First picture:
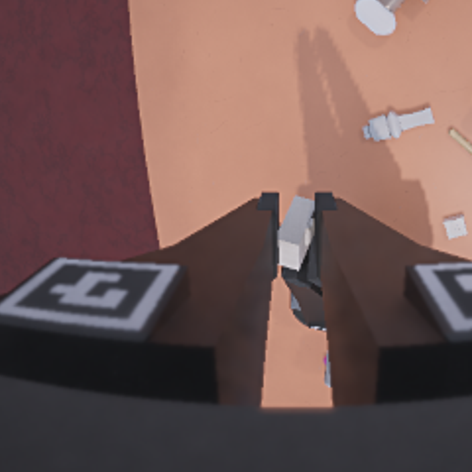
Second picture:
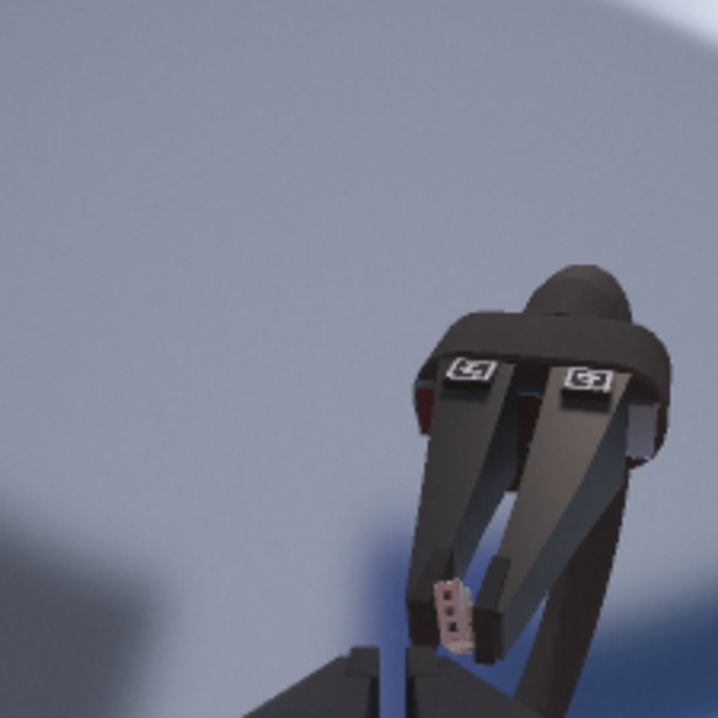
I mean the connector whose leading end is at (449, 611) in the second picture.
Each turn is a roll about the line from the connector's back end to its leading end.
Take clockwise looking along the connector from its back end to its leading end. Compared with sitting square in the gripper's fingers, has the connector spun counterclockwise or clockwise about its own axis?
clockwise
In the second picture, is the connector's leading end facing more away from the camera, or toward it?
toward
